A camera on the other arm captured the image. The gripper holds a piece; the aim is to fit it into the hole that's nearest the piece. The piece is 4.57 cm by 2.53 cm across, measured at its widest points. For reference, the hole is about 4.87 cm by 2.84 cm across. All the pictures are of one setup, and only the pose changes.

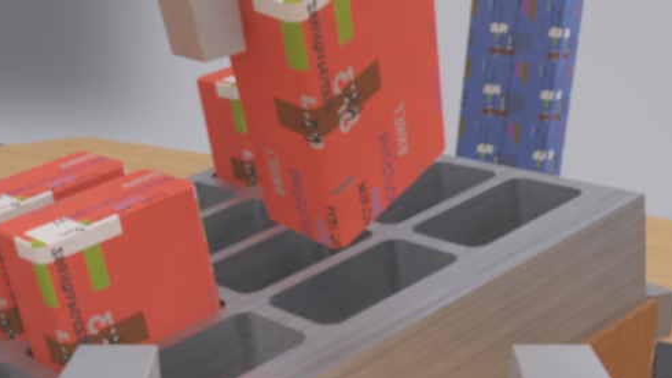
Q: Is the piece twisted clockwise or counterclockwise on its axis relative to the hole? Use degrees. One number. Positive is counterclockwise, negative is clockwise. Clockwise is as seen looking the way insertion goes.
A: 7
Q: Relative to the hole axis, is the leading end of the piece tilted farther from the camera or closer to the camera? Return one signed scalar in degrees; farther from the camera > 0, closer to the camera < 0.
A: 21
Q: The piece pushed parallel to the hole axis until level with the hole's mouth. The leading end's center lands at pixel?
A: [372, 277]
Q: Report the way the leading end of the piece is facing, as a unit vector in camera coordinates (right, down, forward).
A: [0.13, 0.64, 0.76]

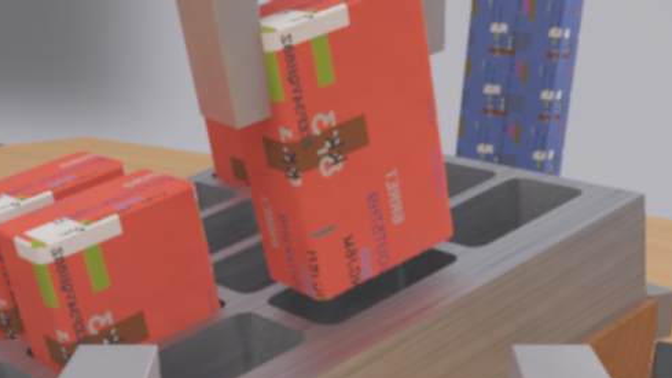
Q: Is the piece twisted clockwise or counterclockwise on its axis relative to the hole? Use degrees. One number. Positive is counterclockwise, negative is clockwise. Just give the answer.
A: -4
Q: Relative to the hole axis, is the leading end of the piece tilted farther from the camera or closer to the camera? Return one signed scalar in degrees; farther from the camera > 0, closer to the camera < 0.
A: 2
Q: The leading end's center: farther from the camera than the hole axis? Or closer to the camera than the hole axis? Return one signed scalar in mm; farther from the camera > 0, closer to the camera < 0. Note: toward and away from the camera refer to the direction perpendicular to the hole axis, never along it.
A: 1
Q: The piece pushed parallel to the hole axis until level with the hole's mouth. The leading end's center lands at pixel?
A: [365, 276]
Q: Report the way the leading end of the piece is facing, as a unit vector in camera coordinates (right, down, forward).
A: [0.17, 0.85, 0.51]

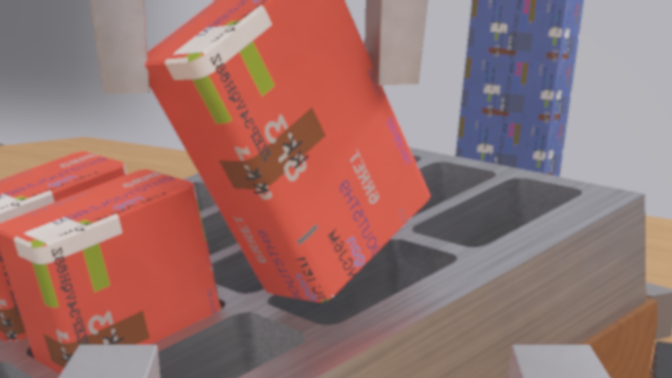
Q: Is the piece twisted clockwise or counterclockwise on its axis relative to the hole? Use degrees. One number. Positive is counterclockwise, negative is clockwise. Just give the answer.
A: 4
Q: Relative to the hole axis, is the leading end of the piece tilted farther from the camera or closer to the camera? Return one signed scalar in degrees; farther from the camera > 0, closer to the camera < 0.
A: 6
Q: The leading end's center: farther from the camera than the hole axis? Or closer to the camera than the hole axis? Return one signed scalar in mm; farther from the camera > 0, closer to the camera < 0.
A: -2
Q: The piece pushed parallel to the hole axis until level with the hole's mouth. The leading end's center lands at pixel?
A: [354, 283]
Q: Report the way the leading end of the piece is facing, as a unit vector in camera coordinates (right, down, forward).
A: [0.40, 0.74, 0.54]

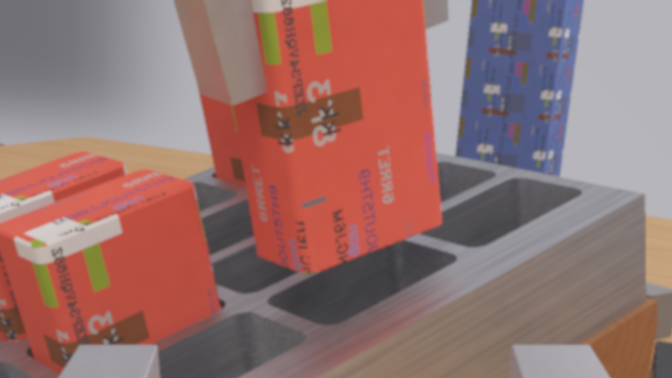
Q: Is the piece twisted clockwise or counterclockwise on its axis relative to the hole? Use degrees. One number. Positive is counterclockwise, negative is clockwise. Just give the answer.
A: -4
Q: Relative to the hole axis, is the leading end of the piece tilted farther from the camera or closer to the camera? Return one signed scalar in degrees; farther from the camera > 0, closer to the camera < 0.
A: -3
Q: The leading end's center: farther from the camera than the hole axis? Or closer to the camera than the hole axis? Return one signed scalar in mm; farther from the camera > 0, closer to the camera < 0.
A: 2
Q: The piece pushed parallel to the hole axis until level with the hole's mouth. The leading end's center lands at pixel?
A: [356, 276]
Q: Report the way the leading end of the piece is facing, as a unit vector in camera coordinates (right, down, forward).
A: [0.12, 0.89, 0.44]

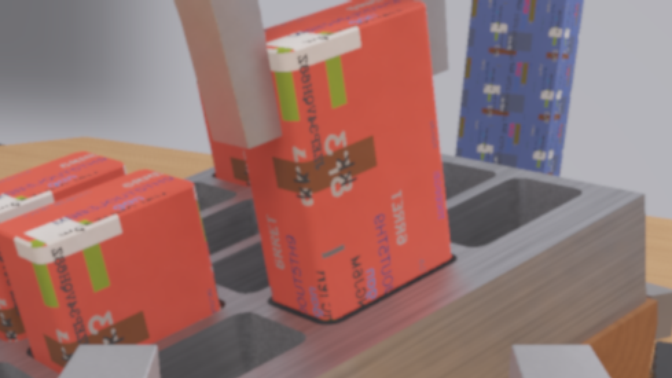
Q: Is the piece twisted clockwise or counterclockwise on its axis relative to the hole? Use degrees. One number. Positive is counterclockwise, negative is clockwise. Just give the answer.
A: 0
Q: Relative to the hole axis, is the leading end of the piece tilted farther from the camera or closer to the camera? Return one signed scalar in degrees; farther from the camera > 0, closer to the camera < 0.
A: 0
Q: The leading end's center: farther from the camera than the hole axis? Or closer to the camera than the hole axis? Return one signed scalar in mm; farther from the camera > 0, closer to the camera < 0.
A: 0
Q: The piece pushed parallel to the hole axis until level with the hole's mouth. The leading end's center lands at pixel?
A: [363, 279]
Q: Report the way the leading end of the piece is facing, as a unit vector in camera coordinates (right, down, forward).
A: [0.14, 0.86, 0.48]

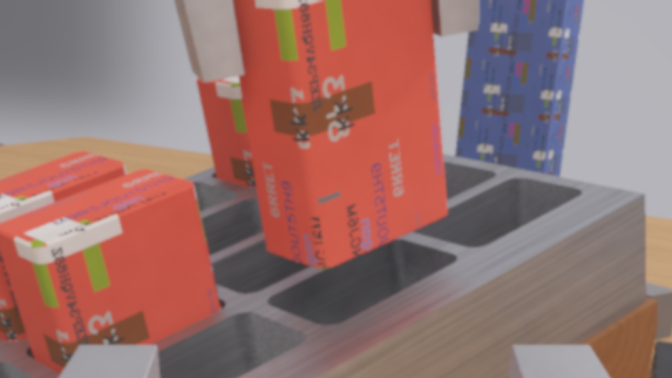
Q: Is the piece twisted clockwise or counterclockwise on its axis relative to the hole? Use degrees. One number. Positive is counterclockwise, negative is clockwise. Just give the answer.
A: 0
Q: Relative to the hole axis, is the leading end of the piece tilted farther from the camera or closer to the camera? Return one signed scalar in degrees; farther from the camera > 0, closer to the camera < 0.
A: -1
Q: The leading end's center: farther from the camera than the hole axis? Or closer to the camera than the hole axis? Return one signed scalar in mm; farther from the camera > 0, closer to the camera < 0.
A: 4
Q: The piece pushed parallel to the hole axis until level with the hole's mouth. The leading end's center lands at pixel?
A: [364, 272]
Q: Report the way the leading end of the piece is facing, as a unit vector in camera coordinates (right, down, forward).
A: [0.12, 0.88, 0.47]

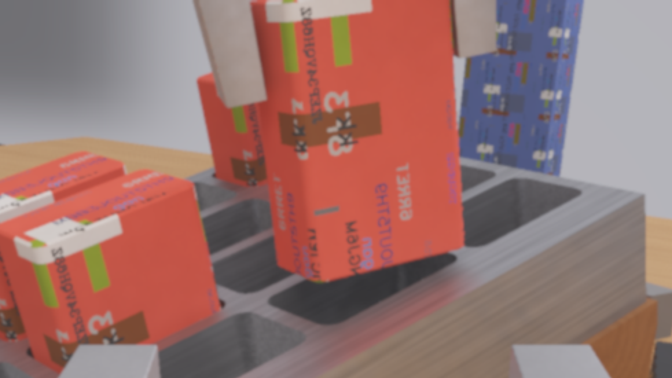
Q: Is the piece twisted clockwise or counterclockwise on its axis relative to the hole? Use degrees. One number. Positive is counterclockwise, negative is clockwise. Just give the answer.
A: -12
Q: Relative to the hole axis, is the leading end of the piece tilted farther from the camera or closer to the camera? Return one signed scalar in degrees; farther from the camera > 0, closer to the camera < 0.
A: -8
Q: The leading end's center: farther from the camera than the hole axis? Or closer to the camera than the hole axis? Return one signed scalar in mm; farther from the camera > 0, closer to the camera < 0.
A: 3
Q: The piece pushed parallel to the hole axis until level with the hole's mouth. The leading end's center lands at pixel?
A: [373, 273]
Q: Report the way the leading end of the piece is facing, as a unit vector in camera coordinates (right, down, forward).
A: [0.10, 0.93, 0.35]

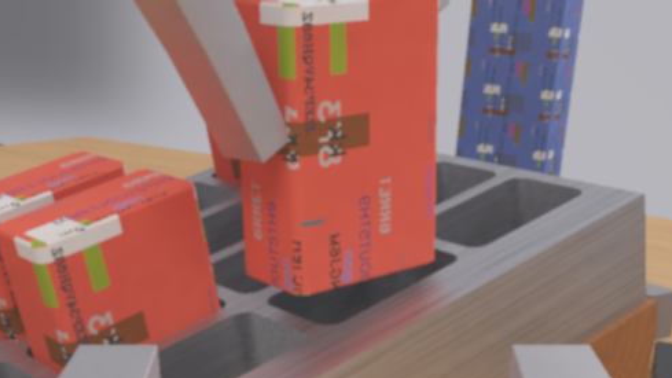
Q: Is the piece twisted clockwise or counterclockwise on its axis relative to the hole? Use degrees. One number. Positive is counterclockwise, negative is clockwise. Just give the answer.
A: -3
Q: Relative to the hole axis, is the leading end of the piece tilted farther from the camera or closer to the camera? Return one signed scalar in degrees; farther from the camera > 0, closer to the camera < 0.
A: -6
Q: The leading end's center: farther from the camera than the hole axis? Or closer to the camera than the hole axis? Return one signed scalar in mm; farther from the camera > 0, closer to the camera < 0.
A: -5
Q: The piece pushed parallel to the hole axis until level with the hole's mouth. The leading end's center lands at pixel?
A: [345, 289]
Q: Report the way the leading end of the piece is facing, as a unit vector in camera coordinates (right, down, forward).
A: [0.02, 0.92, 0.39]
